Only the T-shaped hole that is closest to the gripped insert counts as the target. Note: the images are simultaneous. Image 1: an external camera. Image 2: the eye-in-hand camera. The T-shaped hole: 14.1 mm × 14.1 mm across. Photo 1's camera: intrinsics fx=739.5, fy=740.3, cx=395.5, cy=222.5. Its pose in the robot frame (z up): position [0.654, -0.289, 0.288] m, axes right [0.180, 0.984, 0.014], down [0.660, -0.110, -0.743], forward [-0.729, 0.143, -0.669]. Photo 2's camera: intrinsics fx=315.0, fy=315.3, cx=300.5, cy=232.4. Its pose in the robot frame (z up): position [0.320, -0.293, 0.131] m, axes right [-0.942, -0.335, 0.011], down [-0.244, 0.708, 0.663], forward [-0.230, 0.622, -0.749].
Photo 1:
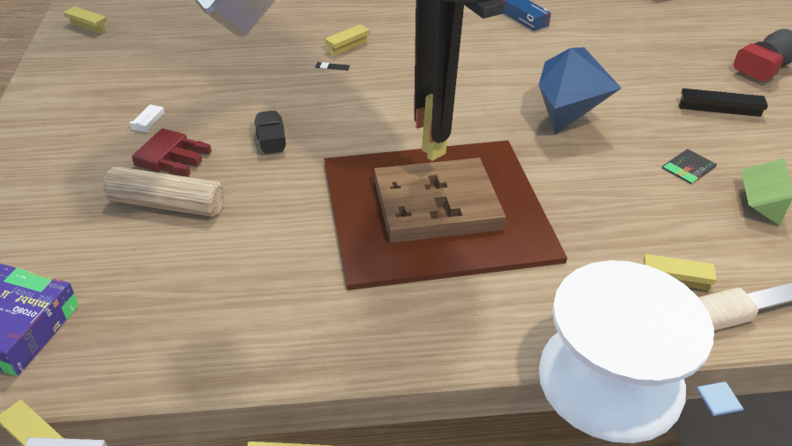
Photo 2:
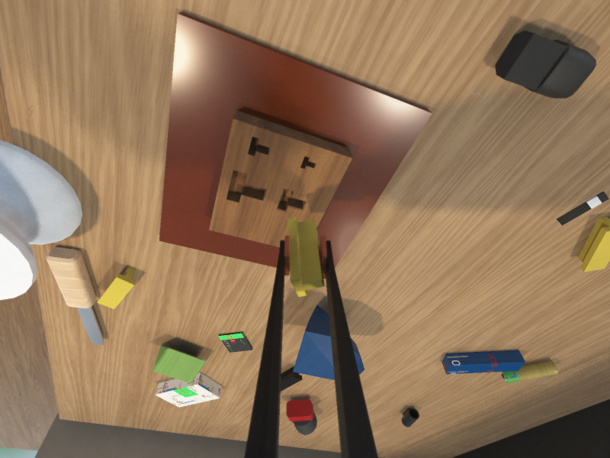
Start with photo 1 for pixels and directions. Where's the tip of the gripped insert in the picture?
[431, 153]
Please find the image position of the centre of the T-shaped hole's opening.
[434, 181]
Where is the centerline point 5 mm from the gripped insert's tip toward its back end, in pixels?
[432, 146]
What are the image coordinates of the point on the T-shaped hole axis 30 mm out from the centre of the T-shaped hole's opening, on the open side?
[436, 143]
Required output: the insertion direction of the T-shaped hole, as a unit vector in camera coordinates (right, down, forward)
[-0.01, 0.74, 0.67]
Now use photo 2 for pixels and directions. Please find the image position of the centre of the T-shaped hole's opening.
[292, 202]
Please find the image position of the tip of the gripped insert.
[303, 224]
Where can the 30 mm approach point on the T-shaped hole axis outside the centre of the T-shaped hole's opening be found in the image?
[292, 238]
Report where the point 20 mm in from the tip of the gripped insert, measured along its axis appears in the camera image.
[305, 252]
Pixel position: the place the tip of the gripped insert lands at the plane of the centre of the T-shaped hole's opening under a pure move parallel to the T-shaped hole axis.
[302, 203]
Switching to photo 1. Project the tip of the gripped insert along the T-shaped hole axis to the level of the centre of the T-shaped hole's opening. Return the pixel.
[430, 176]
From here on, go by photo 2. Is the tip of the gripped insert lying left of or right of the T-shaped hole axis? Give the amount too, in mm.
5.6 mm right
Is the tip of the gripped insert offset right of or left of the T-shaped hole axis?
Right
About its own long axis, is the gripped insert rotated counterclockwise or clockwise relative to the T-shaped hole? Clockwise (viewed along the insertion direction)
Counterclockwise
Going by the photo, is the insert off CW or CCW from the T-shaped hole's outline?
It's off 35° CCW.
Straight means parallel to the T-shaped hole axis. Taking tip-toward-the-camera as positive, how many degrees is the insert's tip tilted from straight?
4 degrees
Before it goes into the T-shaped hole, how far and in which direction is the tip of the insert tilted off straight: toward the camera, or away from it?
4° toward the camera
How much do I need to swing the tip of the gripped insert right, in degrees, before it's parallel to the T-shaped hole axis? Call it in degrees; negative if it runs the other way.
3
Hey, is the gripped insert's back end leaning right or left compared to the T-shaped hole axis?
Right
